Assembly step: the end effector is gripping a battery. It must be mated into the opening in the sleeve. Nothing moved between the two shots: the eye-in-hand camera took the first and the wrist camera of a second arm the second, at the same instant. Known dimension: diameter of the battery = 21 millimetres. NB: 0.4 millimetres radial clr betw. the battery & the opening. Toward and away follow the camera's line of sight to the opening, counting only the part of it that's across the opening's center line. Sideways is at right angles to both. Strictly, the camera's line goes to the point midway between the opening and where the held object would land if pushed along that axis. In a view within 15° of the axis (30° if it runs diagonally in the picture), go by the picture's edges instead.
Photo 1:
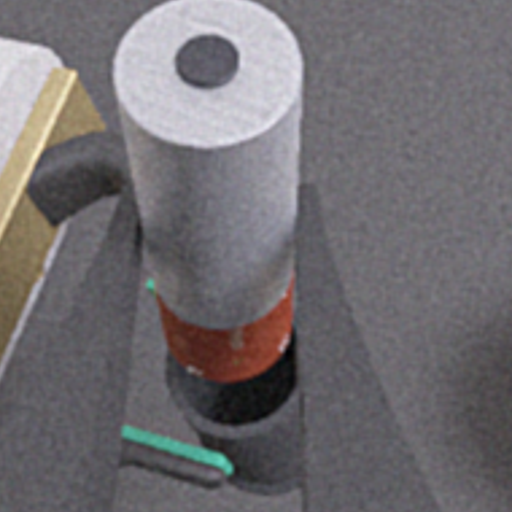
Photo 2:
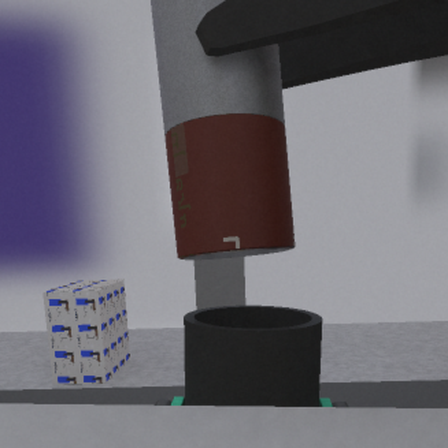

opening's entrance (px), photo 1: [238, 360]
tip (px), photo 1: [226, 319]
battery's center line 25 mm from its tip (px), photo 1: [221, 248]
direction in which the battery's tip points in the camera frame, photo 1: [0.00, 0.60, 0.80]
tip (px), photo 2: [236, 254]
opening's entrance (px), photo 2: [253, 316]
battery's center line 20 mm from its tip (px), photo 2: [225, 140]
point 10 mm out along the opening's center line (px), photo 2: [253, 262]
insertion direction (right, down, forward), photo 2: [-0.01, 0.98, 0.20]
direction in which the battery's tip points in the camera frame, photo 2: [0.09, 0.99, 0.09]
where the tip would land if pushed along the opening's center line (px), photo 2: [236, 317]
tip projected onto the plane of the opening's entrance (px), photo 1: [238, 341]
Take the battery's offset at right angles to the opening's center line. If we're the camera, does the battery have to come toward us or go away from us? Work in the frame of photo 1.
toward us
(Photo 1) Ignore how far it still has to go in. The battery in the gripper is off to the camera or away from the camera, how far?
Away from the camera, 3 mm.
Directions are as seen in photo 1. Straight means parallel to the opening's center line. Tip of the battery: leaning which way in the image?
Left
